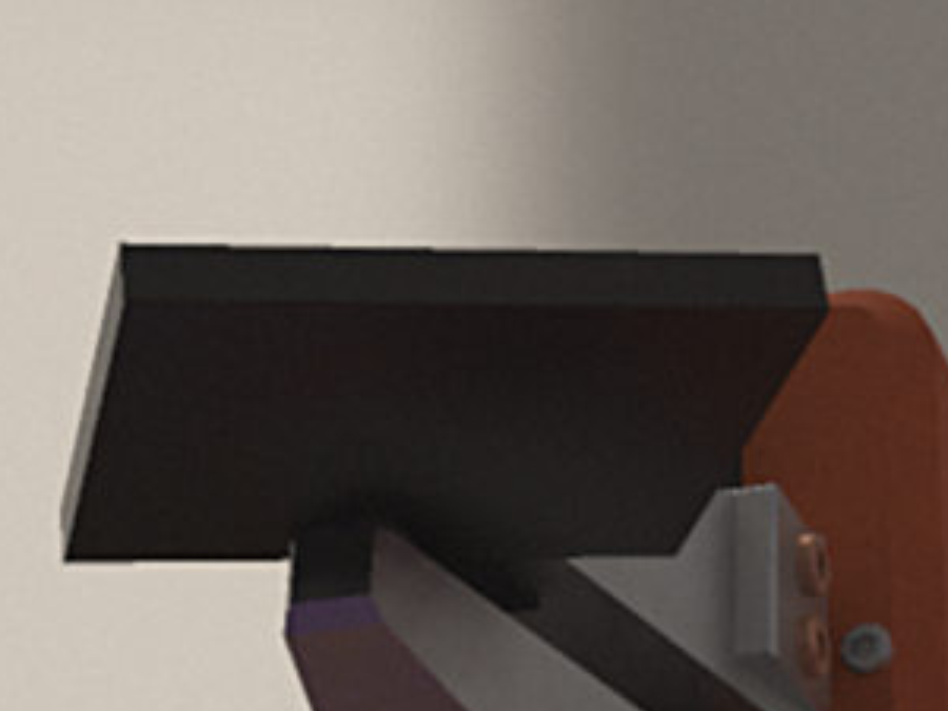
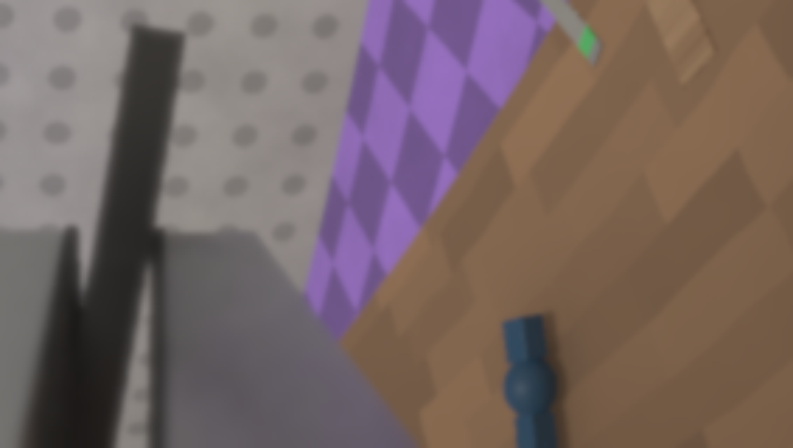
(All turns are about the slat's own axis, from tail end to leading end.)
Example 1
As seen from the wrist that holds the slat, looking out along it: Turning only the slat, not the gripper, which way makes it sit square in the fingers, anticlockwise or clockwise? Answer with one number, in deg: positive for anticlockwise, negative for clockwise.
9.3
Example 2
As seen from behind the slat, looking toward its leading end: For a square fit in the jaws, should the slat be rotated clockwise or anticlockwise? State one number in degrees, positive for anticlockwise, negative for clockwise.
9.3
